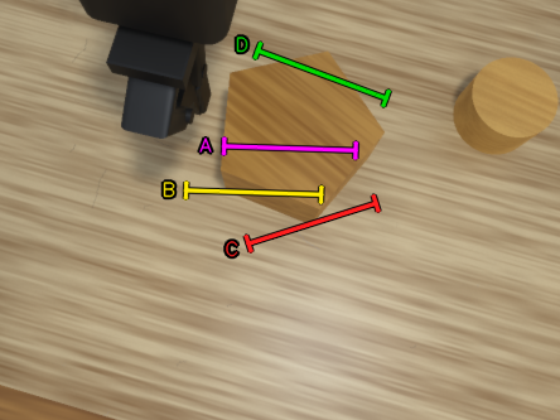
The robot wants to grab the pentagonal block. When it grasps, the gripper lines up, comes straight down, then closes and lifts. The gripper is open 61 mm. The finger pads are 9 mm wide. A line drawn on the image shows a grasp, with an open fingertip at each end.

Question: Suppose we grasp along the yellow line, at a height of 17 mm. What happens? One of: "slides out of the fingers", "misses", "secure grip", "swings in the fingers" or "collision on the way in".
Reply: collision on the way in
